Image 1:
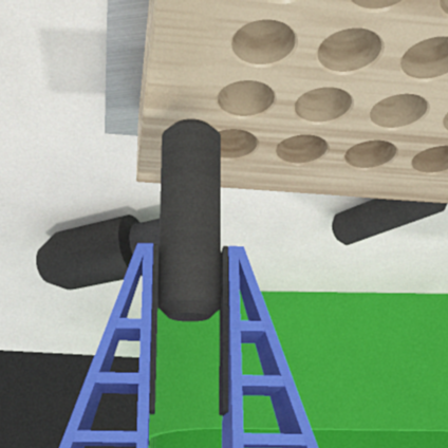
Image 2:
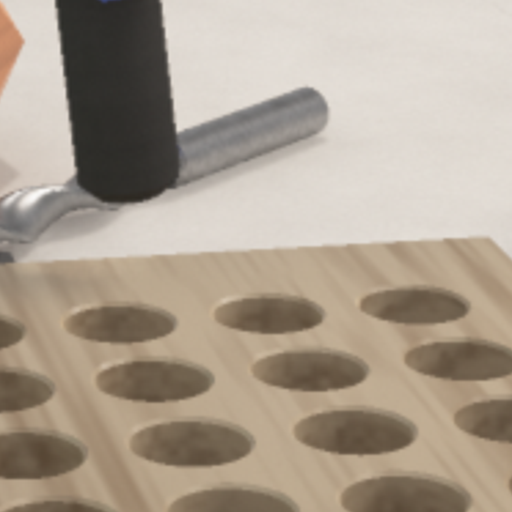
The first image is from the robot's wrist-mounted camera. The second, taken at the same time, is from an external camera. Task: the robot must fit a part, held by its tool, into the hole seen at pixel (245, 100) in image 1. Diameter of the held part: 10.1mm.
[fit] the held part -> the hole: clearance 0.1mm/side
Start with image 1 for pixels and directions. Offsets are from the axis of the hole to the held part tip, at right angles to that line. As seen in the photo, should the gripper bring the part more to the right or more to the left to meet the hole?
It should bring it more to the right.

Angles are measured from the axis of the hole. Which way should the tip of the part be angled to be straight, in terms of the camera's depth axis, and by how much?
Away from the camera, 7.7°

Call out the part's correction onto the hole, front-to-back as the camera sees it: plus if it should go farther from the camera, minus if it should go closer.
+4.9 mm
